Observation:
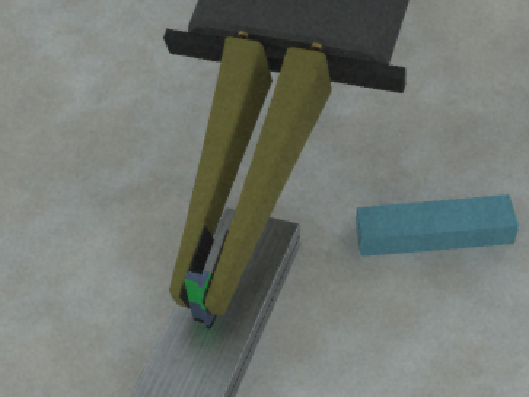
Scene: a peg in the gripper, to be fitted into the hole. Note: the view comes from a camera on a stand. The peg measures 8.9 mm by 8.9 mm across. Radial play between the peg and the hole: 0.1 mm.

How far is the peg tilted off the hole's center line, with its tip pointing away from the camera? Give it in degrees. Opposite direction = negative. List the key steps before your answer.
Tip at [203, 316]
20 mm back along its center line: [198, 287]
If it were straight, that would be at [198, 287]
The difference has a component of 0.1 px away from the camera
At about 1.91 px/mm, that's 0.1 / 1.91 = 0.1 mm
Its upper end leans asin(0.1 / 20) = 0° that way
Answer: 0
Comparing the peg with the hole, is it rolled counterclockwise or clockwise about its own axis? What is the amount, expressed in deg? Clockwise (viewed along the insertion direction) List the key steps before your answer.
Across its tip, its midline runs from [195, 314] to [212, 318]
Matched to the hole, that would run from [195, 314] to [212, 318]
So it's rolled about 0°
Answer: 0°
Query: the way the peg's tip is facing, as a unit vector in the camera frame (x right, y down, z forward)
[0.10, 0.60, 0.79]
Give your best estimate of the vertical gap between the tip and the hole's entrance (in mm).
1.6 mm
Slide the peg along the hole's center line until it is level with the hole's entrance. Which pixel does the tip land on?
[204, 318]
